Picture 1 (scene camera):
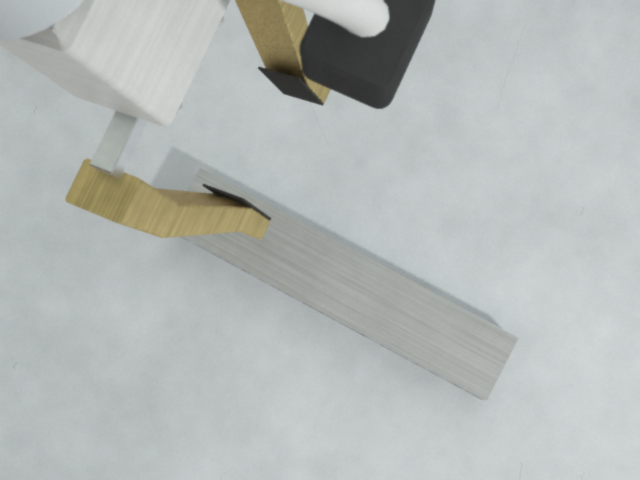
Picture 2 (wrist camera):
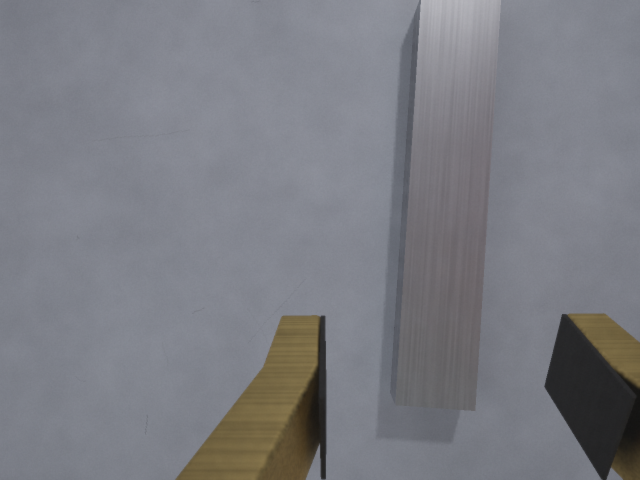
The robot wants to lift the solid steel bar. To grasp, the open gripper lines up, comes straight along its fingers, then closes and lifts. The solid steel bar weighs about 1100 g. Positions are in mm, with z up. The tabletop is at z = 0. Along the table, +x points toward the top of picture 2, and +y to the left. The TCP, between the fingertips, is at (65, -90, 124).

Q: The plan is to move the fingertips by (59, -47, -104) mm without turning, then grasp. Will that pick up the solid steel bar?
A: No

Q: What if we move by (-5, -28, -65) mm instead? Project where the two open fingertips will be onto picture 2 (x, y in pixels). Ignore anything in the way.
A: (399, 326) and (542, 325)

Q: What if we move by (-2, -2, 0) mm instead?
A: (333, 359) and (559, 358)

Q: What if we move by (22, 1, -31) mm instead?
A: (325, 259) and (500, 257)

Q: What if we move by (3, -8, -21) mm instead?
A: (354, 325) and (544, 324)

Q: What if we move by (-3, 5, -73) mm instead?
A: (316, 317) and (451, 316)

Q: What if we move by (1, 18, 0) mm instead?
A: (254, 347) and (478, 345)

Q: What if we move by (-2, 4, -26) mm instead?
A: (314, 337) and (497, 336)
